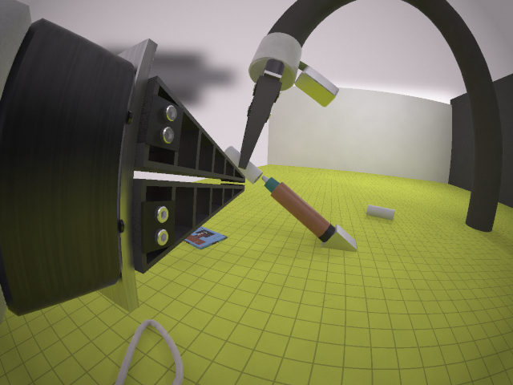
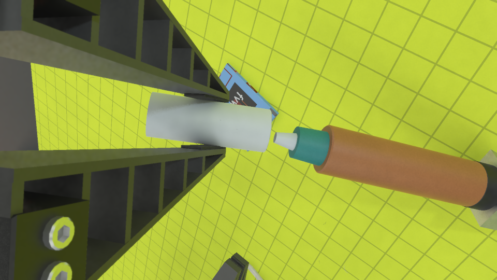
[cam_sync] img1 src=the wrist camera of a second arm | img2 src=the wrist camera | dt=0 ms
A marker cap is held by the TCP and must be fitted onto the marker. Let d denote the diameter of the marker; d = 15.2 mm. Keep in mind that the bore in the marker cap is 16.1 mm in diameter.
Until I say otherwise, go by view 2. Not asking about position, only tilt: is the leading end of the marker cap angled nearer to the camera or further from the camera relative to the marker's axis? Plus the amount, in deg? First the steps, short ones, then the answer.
If it were straight, the marker cap would be seen about 78° from end-on
It's seen about 80° from end-on
Its tail end leans 80 - 78 = 2° further from the camera, so its leading end points nearer to the camera
Answer: 2 degrees nearer
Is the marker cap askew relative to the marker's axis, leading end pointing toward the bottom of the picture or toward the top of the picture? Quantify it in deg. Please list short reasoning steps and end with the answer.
Leading end at (267, 131)
30 mm back along its center line: (197, 121)
If it were straight, that would be at (199, 114)
The difference has a component of 6.5 px toward the bottom of the picture
At about 2.38 px/mm, that's 6.5 / 2.38 = 2.7 mm
Its tail end leans asin(2.7 / 30) = 5° that way, so its leading end points toward the top of the picture
Answer: 5 degrees up
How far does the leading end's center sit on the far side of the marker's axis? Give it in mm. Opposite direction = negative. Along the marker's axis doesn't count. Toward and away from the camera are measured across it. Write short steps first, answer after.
View 2: leading end at (267, 131), marker at (275, 137)
View 1: leading end at (257, 178), marker at (262, 176)
Let g be the gap along the axis, d the offset away from view 2's camera, and s the offset downward in view 2
s ≈ -1.9 mm
In view 2 it looks 4.0 mm out along the axis: 0.97 g + 0.23 d = 4.0
In view 1 it looks 5.1 mm across the axis (down is positive): 0.95 d - 0.32 s = 5.1
Solving: g = 3.0 mm, d = 4.7 mm
Answer: 4.7
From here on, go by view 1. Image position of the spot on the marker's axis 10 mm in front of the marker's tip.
(256, 171)
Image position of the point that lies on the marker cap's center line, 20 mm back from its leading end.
(245, 167)
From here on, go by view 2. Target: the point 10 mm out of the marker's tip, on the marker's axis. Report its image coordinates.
(252, 132)
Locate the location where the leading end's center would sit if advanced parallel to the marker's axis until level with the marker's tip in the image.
(273, 132)
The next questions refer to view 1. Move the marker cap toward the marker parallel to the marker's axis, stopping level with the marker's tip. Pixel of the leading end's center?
(259, 180)
